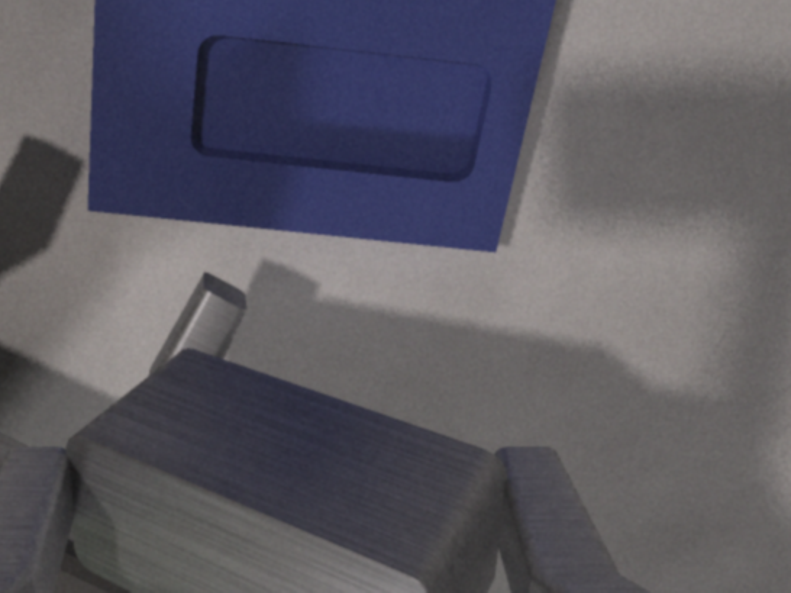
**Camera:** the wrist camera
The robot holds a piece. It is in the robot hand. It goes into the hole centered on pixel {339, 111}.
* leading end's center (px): (325, 460)
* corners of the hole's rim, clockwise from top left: (199, 32), (496, 66), (470, 184), (189, 154)
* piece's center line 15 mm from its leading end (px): (274, 522)
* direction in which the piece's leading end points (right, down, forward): [0.50, -0.30, 0.81]
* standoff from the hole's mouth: 54.0 mm
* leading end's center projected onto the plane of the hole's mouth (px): (313, 274)
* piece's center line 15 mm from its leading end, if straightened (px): (330, 538)
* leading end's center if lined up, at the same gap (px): (362, 253)
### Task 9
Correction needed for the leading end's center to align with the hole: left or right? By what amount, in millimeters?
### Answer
8.1 mm right
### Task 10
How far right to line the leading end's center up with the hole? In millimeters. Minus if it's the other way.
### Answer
8.1
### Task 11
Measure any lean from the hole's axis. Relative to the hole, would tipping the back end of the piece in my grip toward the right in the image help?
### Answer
Yes
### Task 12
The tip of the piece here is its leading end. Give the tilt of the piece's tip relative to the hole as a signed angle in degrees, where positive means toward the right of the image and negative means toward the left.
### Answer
+30°
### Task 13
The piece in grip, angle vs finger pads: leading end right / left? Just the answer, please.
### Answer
right
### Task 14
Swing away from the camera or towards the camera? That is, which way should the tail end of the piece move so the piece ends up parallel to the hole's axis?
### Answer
away
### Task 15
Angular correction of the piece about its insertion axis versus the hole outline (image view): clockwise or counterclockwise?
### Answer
clockwise
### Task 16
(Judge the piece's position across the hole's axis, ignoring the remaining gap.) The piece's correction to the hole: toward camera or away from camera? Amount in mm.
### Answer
Toward camera, 34.6 mm.
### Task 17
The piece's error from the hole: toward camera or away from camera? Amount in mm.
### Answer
Away from camera, 34.6 mm.
